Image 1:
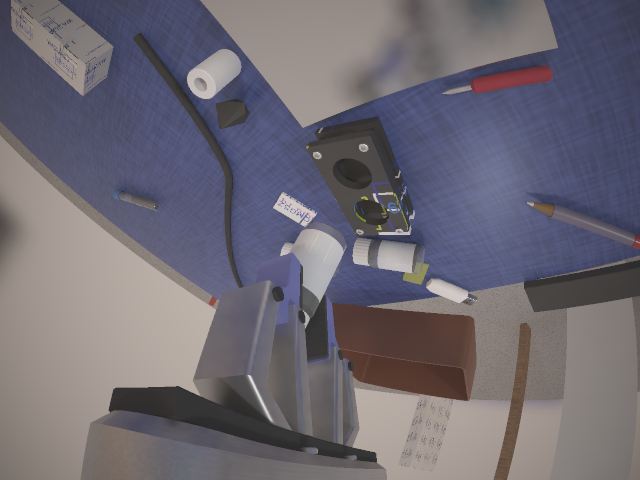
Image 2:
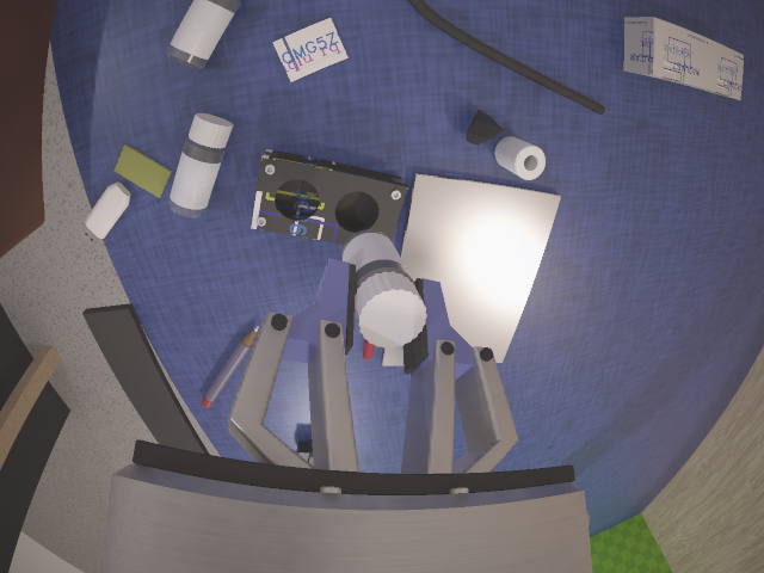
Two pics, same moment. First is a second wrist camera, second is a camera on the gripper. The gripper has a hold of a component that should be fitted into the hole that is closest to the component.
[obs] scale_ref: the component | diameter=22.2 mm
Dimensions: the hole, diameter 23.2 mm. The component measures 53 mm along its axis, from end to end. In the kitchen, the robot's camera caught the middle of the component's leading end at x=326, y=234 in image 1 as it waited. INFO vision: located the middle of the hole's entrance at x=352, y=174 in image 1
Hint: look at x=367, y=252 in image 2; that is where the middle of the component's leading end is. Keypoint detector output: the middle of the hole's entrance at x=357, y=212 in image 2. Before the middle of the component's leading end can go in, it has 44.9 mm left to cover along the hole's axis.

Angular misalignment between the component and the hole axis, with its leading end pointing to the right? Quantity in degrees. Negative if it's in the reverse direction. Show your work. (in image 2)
Leading end at x=367, y=252
50 mm back along its center line: x=391, y=314
If it were straight, that would be at x=385, y=324
The difference has a component of 7.5 px to the right
At about 3.23 px/mm, that's 7.5 / 3.23 = 2.3 mm
Its tail end leans asin(2.3 / 50) = 3° that way, so its leading end points to the left
Answer: -3
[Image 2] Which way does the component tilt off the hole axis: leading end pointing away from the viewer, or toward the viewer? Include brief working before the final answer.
If it were straight, the component would be seen about 27° from end-on
It's seen about 24° from end-on
Its tail end leans 27 - 24 = 3° toward the viewer, so its leading end points away from the viewer
Answer: Away
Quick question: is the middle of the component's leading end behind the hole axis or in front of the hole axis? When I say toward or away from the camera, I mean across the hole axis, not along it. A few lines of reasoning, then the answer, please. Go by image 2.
Image 2: leading end at x=367, y=252, hole at x=357, y=212
Image 1: leading end at x=326, y=234, hole at x=352, y=174
Let g be the gap along the axis, d the offset away from image 2's camera, and s the offset to the right in image 2
s ≈ 0.1 mm
In image 2 it looks 17.5 mm out along the axis: 0.36 g + 0.93 d = 17.5
In image 1 it looks 30.9 mm out along the axis: 0.71 g - 0.65 d - 0.27 s = 30.9
Solving: g = 44.9 mm, d = 1.4 mm
Answer: Behind
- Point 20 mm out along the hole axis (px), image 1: x=341, y=199
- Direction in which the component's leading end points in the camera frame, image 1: [0.41, -0.77, 0.49]
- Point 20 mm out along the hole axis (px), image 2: x=360, y=226
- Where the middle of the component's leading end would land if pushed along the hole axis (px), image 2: x=357, y=215
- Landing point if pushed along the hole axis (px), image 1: x=353, y=173
